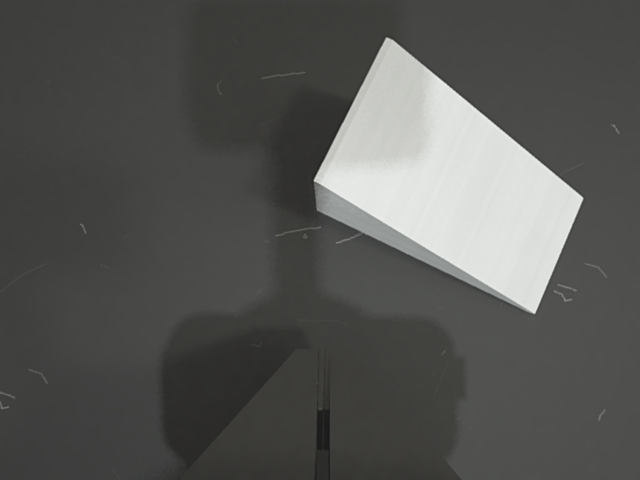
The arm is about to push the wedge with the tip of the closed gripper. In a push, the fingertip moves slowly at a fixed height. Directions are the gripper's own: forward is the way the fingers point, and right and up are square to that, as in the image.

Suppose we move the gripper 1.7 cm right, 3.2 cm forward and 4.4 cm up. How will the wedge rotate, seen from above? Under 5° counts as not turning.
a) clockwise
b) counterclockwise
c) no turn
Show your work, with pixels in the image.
The push goes from (323, 368) to (377, 198).
In the image, it goes mostly up.
The center of mass is at (426, 181). Projected to the push's height, it's at (430, 177).
The push's line passes left of the center of mass.
Pushing up, left of the center of mass, turns it clockwise.
Answer: a
